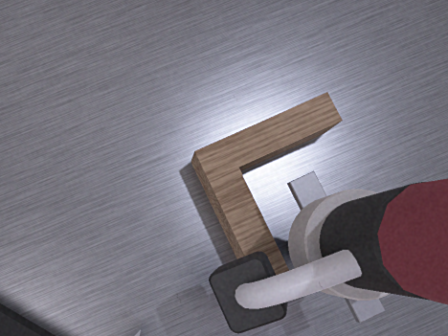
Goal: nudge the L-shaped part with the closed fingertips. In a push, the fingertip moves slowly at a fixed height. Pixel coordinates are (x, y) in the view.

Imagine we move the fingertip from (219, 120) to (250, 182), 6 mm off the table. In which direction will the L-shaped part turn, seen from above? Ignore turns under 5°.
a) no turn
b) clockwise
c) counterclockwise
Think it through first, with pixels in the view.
In the view, it goes mostly down.
The center of mass is at (255, 179). Projected to the push's height, it's at (251, 181).
The push's line passes through the center of mass.
Pushing down, through the center of mass, slides it with almost no turn.
Answer: a
